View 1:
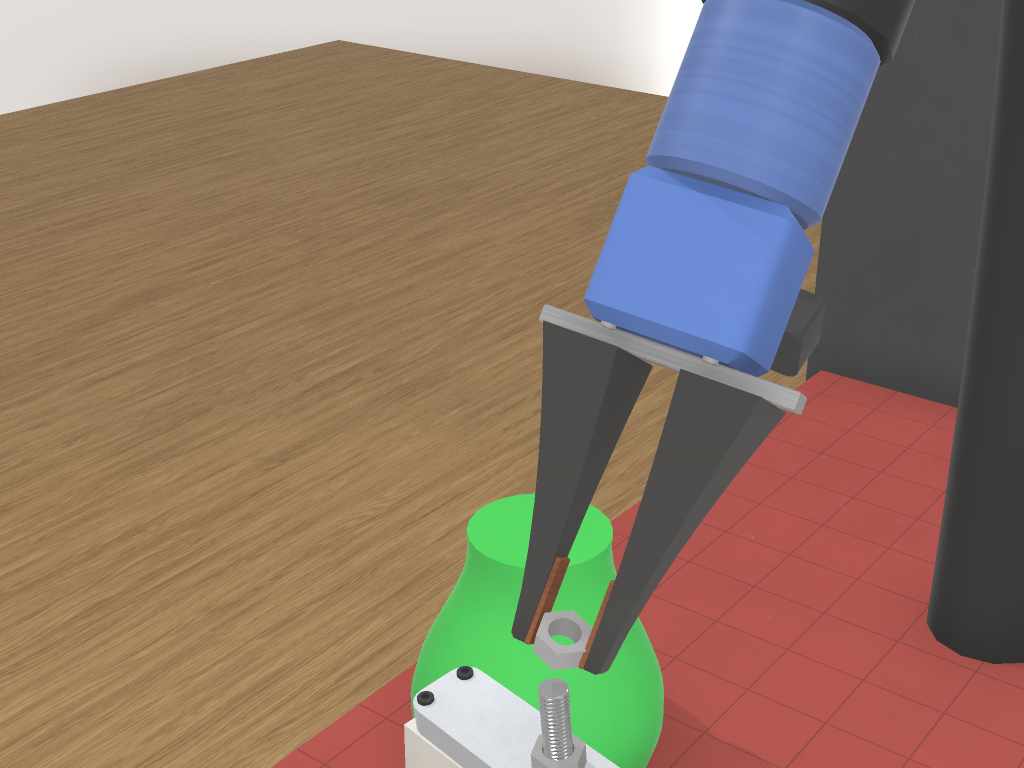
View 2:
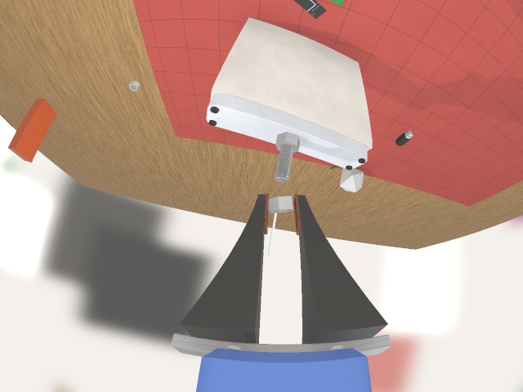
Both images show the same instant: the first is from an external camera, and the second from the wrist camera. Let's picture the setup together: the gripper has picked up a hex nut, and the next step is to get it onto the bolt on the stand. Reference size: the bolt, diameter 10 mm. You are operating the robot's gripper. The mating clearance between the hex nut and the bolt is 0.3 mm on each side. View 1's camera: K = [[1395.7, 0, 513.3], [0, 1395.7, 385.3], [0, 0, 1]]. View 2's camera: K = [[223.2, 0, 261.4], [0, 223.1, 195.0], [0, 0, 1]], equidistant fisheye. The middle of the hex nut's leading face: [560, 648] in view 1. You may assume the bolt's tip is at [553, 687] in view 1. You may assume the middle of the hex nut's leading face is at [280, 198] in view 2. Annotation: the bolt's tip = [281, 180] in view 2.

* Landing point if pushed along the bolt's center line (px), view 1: [563, 683]

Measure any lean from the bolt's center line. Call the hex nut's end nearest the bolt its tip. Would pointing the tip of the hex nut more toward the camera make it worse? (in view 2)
Yes

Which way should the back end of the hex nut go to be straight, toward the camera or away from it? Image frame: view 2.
Toward the camera, by 4.6°.
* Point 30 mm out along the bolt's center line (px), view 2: [273, 222]

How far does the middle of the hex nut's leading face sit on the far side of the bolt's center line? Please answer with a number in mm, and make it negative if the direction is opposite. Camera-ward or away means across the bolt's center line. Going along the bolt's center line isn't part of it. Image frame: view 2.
-3

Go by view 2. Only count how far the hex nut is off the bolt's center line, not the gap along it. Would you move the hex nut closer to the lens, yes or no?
No

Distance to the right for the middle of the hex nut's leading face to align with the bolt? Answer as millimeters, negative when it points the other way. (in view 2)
-2

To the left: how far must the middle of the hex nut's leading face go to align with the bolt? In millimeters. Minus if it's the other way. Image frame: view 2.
2
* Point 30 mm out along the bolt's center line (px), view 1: [547, 612]
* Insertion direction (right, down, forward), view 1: [0.07, 0.87, 0.49]
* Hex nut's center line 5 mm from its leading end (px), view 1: [563, 638]
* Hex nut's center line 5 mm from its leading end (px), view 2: [281, 206]
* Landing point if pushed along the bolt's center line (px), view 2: [284, 179]
